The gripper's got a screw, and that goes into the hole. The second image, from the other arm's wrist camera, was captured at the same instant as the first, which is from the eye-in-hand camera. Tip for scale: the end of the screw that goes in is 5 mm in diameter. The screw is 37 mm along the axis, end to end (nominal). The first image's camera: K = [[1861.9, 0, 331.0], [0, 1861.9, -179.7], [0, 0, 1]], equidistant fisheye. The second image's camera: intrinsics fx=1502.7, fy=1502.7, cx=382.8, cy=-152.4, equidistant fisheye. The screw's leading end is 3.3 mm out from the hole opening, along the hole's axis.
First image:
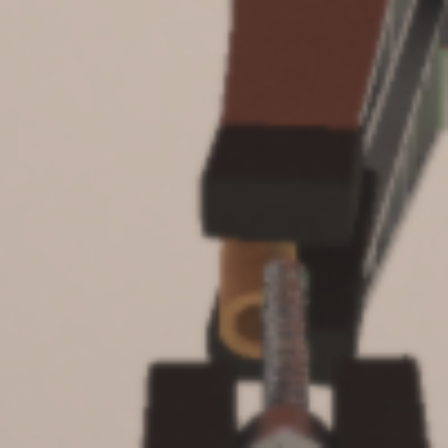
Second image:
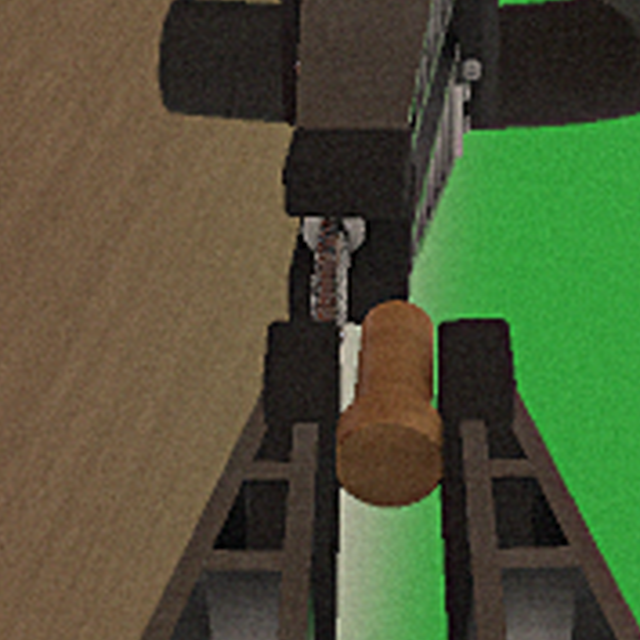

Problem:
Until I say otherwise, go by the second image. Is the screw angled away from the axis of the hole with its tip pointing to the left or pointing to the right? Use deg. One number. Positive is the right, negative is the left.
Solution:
+3
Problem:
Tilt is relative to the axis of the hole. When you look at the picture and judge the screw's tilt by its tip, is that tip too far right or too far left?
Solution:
The tip is too far right.
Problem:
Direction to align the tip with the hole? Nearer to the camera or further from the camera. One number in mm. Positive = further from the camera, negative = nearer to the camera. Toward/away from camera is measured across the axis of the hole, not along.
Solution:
-4.3
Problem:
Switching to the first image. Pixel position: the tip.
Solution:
[284, 274]
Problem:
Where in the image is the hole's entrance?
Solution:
[258, 325]
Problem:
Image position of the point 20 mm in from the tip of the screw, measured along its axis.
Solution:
[285, 373]
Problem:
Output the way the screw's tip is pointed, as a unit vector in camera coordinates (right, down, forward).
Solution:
[-0.02, -0.30, 0.95]
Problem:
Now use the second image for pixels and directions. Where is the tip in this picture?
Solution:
[326, 339]
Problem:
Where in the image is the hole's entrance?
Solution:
[397, 332]
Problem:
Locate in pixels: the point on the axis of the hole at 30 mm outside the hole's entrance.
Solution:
[404, 231]
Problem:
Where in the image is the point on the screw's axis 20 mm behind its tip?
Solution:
[331, 269]
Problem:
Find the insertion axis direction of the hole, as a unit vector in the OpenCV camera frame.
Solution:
[-0.04, 0.20, -0.98]
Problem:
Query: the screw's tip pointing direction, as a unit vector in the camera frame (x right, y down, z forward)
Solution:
[0.00, 0.22, -0.98]
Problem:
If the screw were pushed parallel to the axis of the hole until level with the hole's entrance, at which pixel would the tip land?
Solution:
[324, 352]
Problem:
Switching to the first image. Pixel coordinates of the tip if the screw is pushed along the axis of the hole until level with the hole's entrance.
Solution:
[284, 258]
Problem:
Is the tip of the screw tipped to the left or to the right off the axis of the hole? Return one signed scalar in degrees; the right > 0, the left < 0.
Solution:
+1
